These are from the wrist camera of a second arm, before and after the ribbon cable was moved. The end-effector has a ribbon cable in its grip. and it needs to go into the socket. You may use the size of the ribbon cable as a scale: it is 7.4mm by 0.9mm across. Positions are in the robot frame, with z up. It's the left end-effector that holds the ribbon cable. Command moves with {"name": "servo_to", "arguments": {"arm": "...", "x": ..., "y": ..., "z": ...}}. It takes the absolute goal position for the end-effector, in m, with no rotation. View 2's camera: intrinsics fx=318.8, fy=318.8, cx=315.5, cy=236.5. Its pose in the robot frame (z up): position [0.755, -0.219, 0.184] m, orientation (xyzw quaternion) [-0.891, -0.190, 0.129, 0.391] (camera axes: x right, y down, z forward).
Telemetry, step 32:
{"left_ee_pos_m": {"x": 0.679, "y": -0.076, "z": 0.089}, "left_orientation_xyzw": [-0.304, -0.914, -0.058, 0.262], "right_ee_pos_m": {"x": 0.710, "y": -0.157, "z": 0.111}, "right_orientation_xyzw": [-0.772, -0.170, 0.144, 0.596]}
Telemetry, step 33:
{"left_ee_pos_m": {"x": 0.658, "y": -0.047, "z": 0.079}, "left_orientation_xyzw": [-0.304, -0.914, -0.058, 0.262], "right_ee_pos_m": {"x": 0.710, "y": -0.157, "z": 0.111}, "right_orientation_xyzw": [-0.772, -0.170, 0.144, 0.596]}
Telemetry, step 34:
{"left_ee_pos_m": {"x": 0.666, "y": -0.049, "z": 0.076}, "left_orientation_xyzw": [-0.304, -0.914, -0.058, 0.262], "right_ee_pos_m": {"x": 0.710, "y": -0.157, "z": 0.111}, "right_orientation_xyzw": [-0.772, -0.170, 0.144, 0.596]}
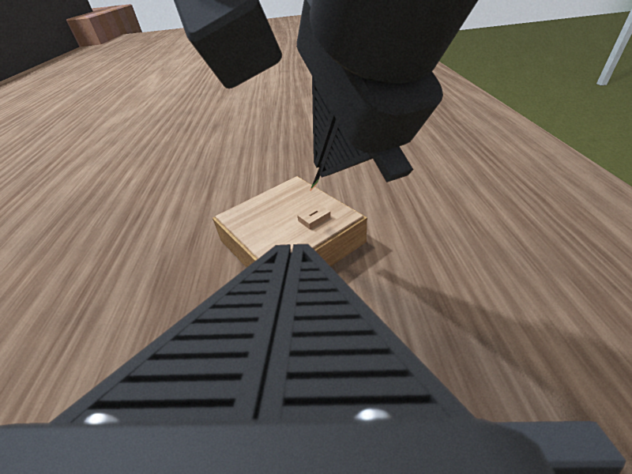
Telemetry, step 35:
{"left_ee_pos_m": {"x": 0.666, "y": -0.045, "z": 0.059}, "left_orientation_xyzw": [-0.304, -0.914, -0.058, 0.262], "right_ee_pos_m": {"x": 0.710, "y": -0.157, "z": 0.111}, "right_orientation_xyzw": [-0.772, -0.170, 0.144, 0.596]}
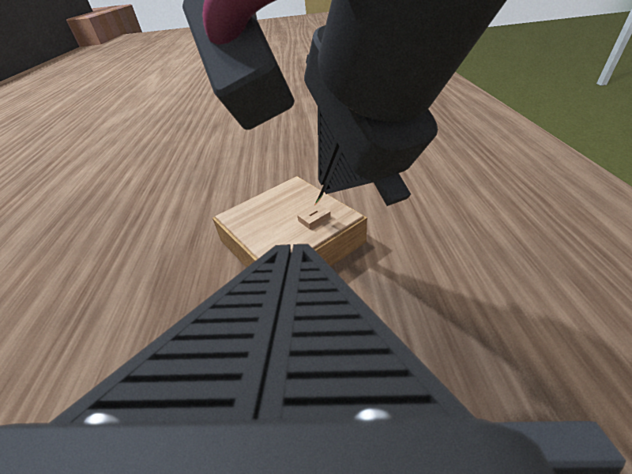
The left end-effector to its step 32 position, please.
{"name": "servo_to", "arguments": {"arm": "left", "x": 0.679, "y": -0.076, "z": 0.089}}
